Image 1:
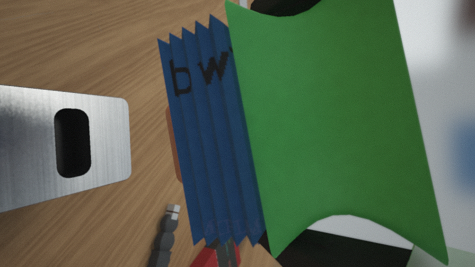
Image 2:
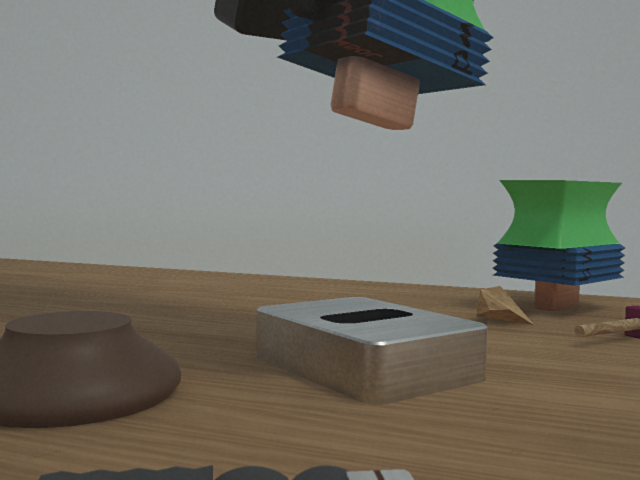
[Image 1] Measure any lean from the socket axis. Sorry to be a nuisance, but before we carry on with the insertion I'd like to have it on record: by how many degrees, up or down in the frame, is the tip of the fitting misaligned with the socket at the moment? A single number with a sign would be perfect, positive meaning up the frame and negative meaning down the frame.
-10°

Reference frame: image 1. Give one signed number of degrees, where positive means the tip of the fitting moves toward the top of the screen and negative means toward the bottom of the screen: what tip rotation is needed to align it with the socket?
10

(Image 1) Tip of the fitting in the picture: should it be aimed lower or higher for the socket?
higher
